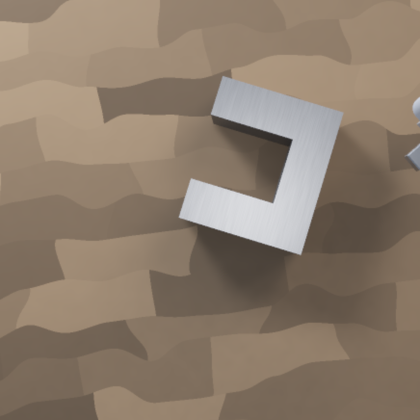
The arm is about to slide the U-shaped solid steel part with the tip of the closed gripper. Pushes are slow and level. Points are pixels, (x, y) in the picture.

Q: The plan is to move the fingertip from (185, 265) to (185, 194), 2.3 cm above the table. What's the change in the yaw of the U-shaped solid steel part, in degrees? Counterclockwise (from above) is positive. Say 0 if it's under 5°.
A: -17

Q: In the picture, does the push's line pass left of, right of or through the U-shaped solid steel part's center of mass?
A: Left of it

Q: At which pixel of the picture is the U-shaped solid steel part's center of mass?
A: (269, 170)

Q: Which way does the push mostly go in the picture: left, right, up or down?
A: up
